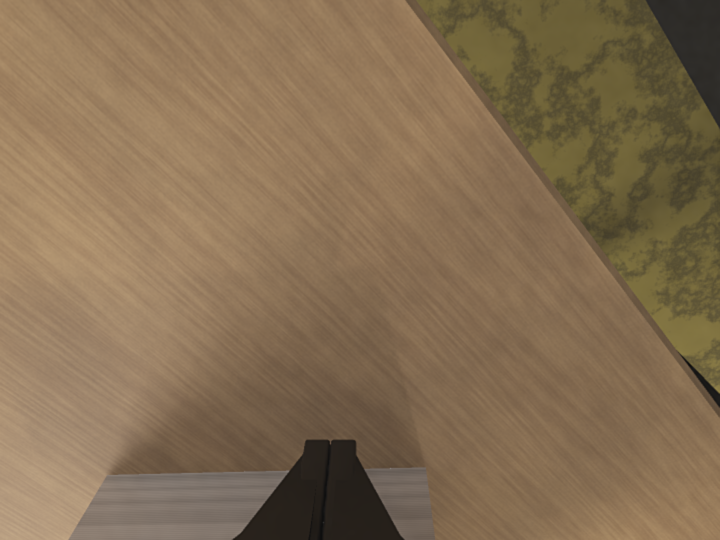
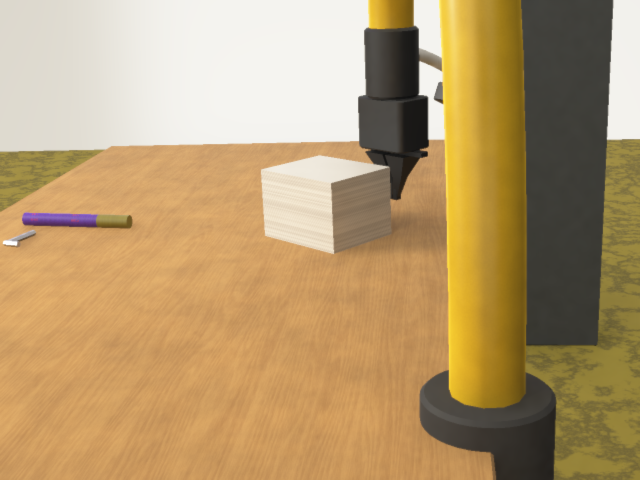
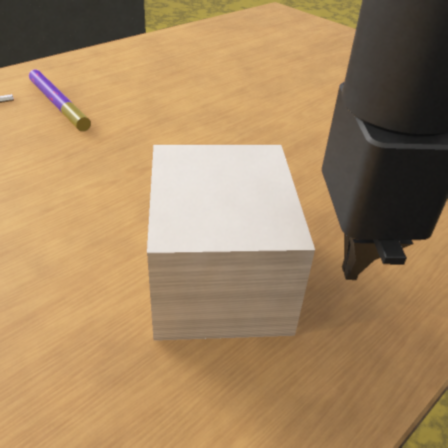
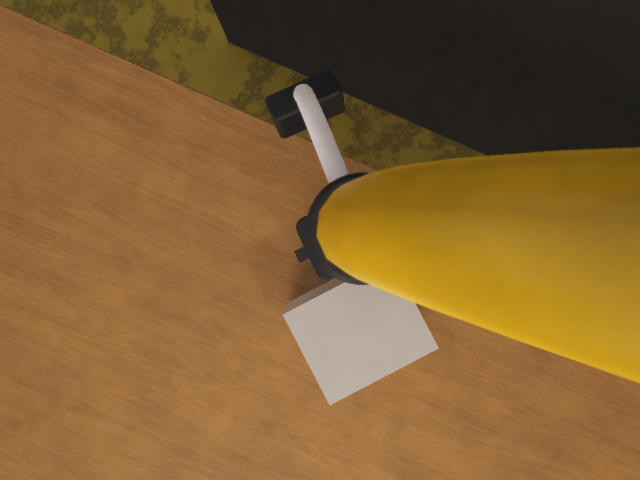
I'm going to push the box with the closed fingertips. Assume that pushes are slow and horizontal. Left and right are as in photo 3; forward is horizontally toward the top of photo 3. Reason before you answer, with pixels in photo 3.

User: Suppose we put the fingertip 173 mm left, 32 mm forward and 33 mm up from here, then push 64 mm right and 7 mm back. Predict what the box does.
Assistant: Center of mass: [221, 236]
Path: [92, 195] to [188, 205]
Looking along the push, its line passes 1 mm left of the center of mass.
That leaves almost no lever to turn it.
Answer: It slides along with almost no turn.
